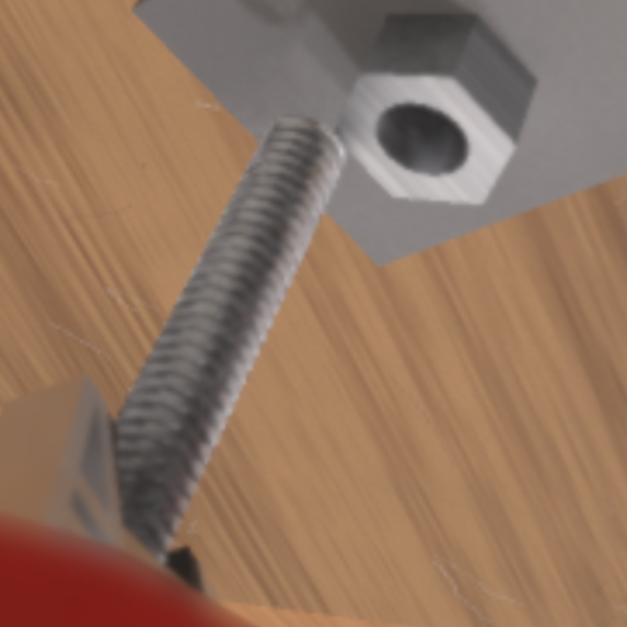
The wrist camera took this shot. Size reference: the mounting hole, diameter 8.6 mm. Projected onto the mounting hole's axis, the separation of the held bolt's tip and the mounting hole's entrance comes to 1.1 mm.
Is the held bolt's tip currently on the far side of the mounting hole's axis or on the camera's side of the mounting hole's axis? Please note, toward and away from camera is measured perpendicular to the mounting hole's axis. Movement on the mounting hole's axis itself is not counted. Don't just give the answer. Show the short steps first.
Tip at (306, 145), mounting hole at (421, 139)
Gap along the axis ≈ 1.1 mm
Pushed straight in, it lands at (310, 137)
Its miss has a component of 45.1 px away from the camera
Scale that way ≈ 7.61 px/mm
Offset = 45.1 / 7.61 = 5.9 mm
Answer: Far side
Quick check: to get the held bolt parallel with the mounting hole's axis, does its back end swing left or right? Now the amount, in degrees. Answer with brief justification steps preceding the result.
Tip at (306, 145)
30 mm back along its center line: (181, 399)
If it were straight, that would be at (181, 399)
The difference has a component of 0.0 px left
At about 13.02 px/mm, that's 0.0 / 13.02 = 0.0 mm
Its back end leans asin(0.0 / 30) = 0° that way
Answer: 0 degrees
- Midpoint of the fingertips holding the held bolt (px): (113, 497)
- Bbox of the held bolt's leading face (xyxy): [267, 113, 345, 176]
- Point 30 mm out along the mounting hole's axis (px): (314, 404)
